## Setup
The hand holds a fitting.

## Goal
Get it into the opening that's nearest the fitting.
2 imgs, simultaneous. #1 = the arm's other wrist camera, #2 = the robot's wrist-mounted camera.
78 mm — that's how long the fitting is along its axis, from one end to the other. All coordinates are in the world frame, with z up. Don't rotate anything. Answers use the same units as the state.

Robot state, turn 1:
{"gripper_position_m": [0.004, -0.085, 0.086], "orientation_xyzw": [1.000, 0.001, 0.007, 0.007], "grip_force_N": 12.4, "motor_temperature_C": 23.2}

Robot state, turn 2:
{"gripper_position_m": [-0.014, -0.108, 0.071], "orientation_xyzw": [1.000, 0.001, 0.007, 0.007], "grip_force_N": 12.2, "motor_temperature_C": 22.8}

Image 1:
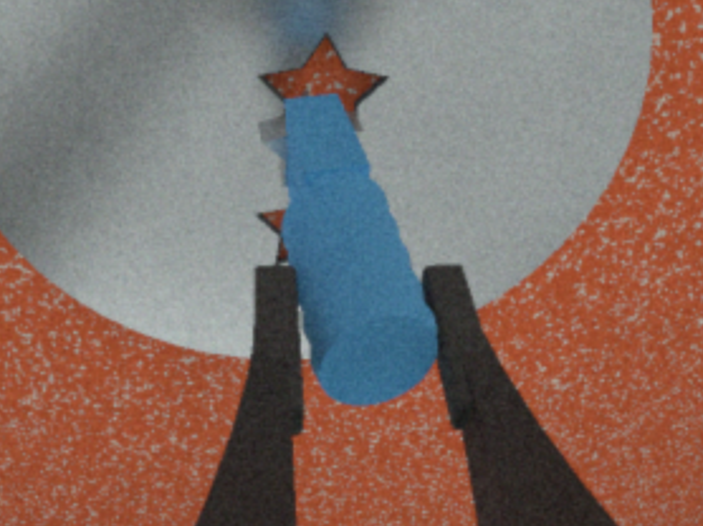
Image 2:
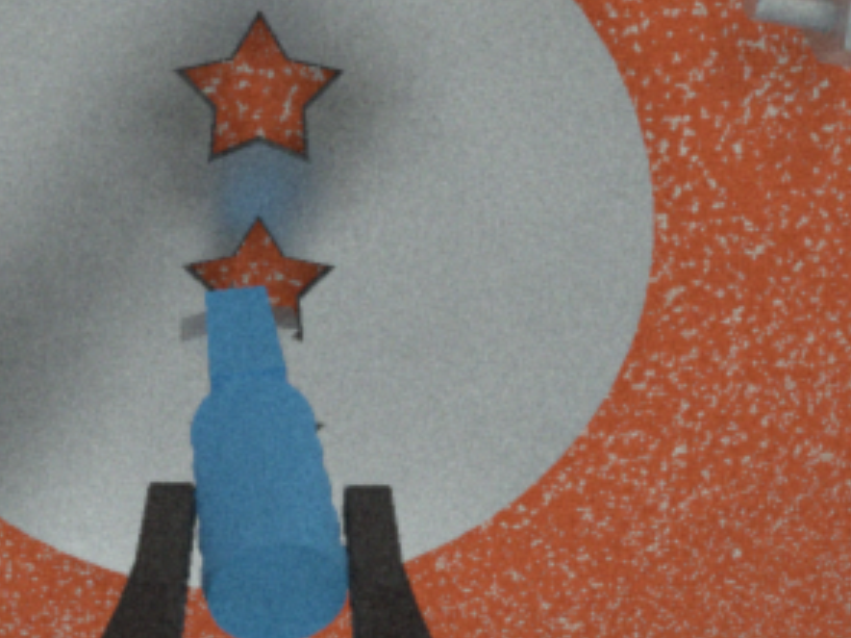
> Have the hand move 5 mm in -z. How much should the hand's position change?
[0.000, 0.000, -0.005]
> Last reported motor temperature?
22.8 C
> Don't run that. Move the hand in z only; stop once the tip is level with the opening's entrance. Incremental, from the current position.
[0.000, 0.000, -0.009]
